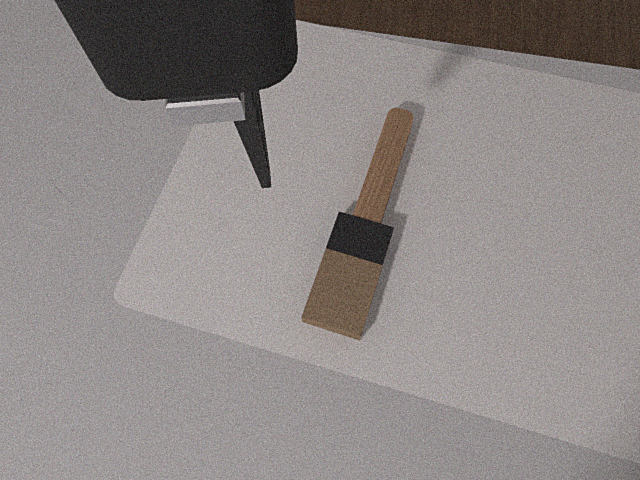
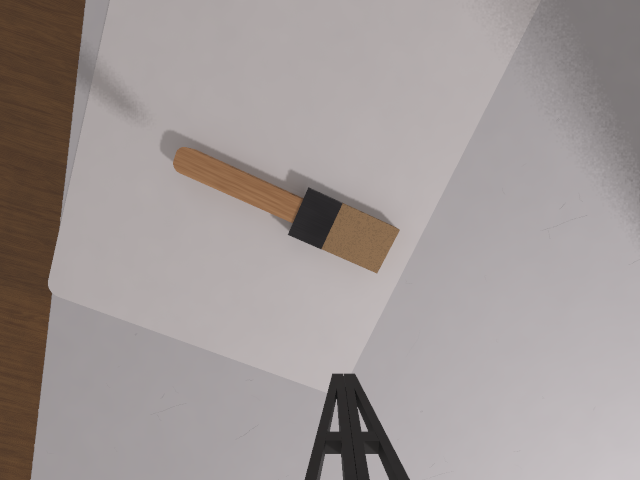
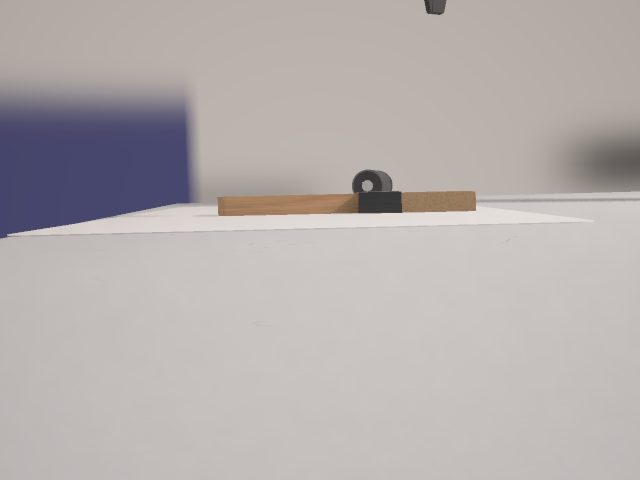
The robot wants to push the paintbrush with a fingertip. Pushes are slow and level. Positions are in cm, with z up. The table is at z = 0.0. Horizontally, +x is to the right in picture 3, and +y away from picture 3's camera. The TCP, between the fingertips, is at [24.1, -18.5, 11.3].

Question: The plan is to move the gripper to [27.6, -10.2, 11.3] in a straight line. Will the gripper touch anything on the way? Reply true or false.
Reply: false
